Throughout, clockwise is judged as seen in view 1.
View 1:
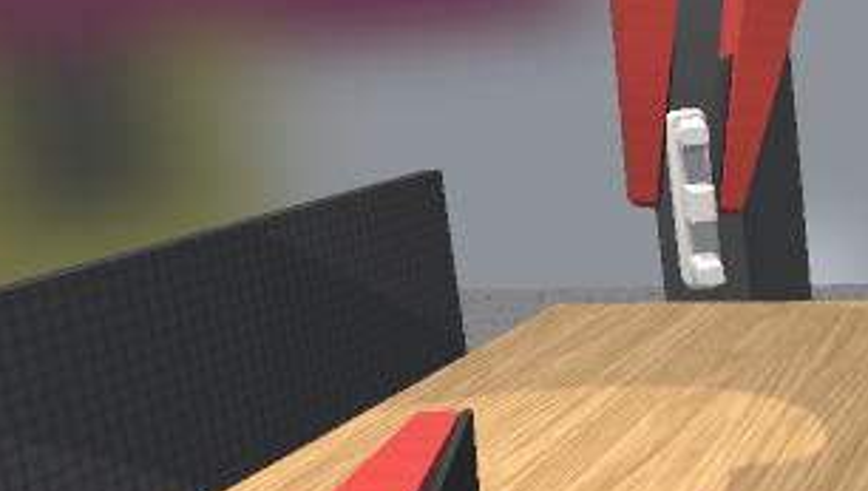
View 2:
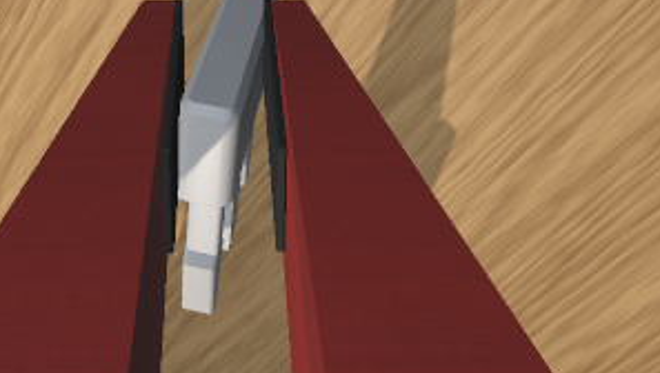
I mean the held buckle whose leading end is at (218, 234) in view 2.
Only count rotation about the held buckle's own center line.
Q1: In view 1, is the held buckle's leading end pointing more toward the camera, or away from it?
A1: toward
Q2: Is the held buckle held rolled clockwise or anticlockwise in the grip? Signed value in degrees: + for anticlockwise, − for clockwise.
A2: +12
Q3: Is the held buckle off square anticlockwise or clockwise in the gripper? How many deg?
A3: anticlockwise, 12°
